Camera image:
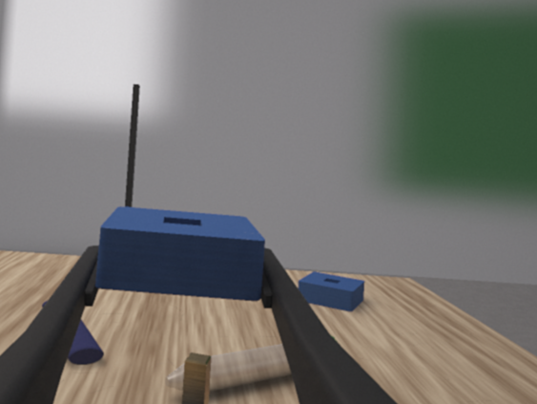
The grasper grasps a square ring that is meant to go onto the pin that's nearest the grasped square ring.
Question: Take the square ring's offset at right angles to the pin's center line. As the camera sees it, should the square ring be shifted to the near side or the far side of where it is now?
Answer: the far side

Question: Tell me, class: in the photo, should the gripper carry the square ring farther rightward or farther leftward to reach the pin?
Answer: It should carry it farther rightward.
